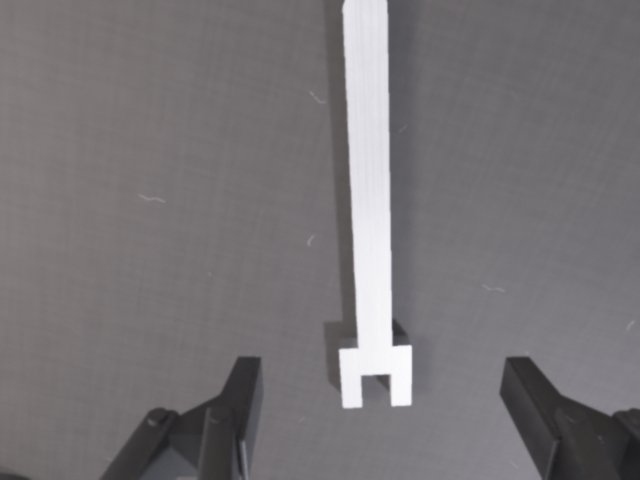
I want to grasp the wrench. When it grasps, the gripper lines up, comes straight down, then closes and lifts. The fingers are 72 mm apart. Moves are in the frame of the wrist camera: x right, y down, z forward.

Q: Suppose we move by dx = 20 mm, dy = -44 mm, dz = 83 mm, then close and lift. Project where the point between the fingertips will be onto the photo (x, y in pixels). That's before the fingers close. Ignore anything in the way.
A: (399, 234)

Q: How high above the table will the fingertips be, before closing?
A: 3 mm

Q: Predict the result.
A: It's held firmly, and lifts cleanly.

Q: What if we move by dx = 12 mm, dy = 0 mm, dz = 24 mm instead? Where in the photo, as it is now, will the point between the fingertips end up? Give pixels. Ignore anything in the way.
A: (407, 355)

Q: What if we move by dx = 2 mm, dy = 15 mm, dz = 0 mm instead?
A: (387, 425)

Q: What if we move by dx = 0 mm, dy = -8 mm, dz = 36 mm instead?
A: (369, 325)

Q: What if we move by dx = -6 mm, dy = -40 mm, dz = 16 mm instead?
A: (358, 242)
